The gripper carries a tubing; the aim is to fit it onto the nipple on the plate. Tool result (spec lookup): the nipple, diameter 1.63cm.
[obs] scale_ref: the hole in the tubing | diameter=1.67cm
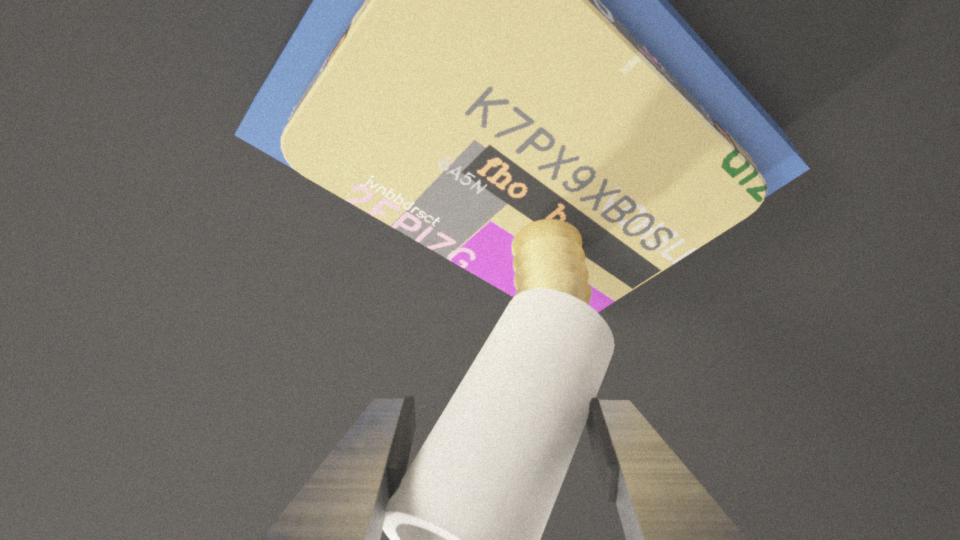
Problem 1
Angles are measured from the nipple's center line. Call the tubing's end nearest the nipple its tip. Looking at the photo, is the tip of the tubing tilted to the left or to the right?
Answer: To the right.
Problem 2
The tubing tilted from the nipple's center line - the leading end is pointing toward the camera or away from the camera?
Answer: Away
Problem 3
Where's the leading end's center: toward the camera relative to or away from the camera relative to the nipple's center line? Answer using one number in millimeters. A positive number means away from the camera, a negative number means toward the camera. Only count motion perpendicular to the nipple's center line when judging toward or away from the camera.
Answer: -1.7
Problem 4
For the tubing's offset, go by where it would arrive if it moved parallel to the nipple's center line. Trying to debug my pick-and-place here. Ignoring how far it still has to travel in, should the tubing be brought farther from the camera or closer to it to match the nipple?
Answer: Farther
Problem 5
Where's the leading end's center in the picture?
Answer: (558, 330)
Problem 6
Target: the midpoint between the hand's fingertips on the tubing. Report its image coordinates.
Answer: (500, 411)
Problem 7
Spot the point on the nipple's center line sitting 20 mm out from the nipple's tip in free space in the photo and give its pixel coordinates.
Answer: (566, 400)
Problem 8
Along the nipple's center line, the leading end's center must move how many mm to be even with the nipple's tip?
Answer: 5.6 mm
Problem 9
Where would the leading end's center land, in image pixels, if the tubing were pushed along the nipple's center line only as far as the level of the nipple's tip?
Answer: (556, 308)
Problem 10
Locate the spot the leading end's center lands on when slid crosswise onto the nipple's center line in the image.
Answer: (558, 335)
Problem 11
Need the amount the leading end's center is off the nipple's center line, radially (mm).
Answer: 1.7 mm
